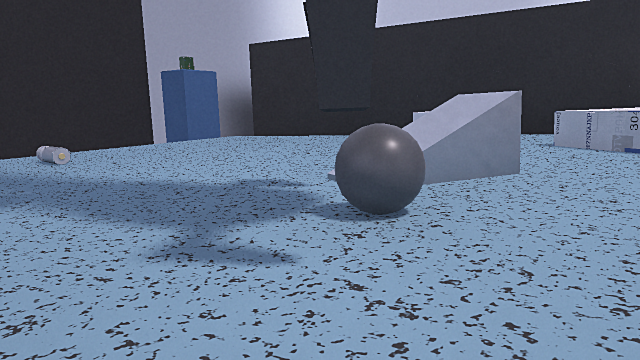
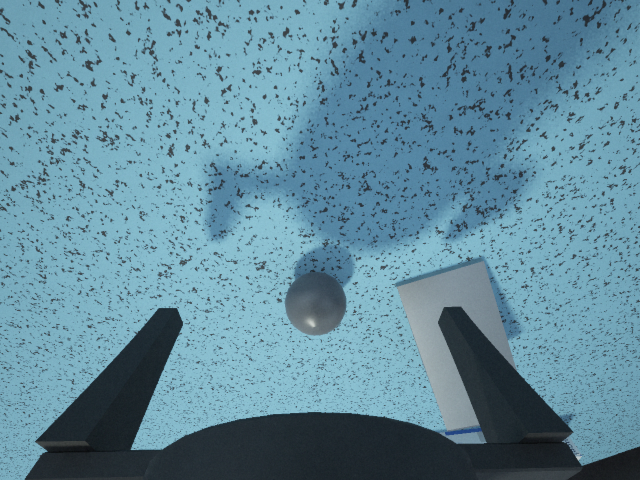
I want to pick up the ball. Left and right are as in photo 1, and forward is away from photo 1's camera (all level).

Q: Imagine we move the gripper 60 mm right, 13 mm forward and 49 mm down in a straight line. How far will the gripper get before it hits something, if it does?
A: About 38 mm
